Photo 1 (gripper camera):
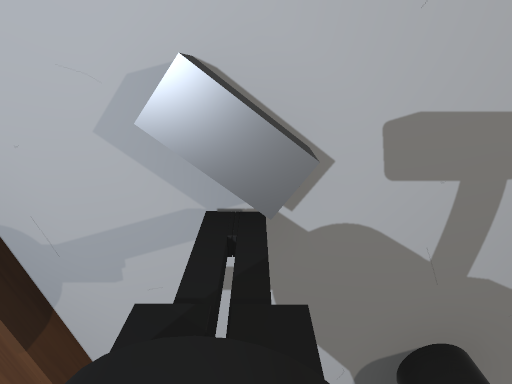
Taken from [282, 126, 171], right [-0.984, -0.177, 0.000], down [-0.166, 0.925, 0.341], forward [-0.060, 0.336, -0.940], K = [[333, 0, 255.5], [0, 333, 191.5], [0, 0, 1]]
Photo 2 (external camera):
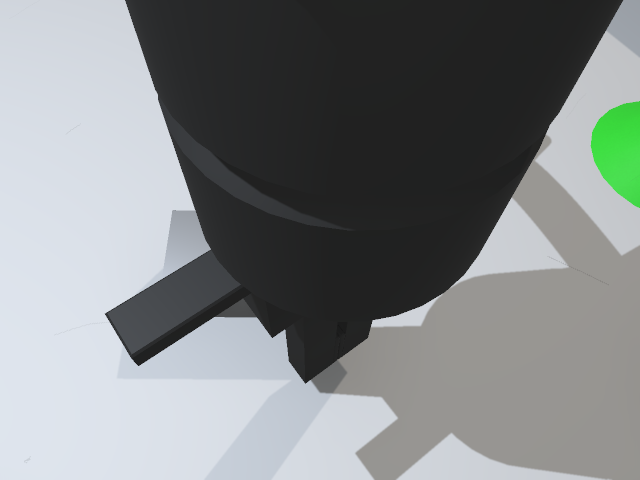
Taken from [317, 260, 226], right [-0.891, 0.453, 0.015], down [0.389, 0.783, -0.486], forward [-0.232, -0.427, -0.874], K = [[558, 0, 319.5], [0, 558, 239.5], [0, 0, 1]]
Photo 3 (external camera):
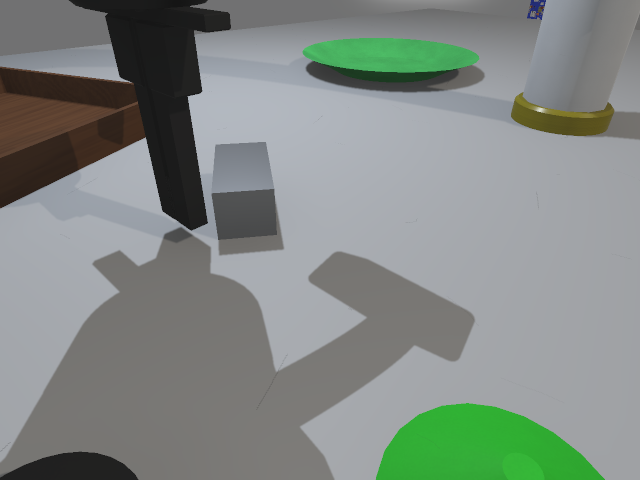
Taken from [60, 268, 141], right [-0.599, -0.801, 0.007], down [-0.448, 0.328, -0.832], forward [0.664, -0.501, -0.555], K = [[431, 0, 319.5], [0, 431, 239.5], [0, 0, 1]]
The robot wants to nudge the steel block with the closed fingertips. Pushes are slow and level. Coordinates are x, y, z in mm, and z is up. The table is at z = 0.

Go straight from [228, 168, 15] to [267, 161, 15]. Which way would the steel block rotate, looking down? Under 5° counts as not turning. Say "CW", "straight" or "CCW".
straight
